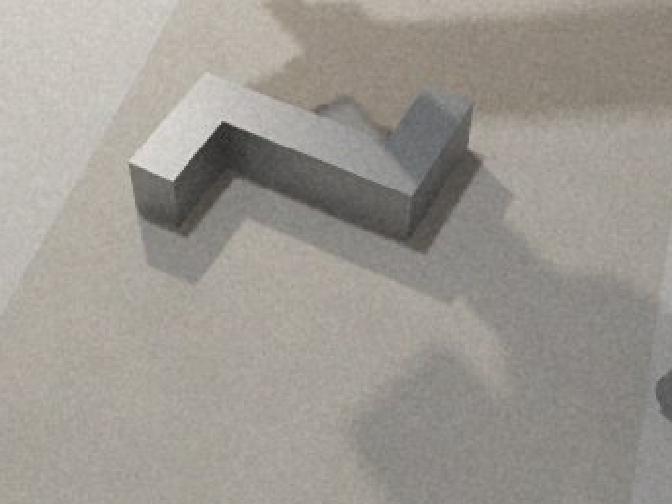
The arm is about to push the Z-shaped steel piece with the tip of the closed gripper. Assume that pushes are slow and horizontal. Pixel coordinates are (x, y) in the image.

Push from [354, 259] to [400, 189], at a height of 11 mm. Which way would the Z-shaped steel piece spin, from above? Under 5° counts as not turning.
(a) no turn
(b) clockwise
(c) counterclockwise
c
